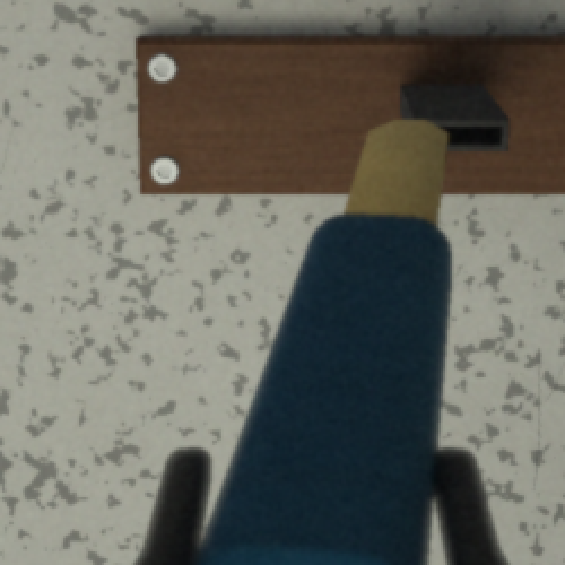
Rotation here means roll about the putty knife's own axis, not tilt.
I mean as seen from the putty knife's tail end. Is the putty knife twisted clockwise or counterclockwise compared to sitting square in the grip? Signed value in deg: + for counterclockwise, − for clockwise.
0
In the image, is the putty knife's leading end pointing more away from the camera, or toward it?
Away
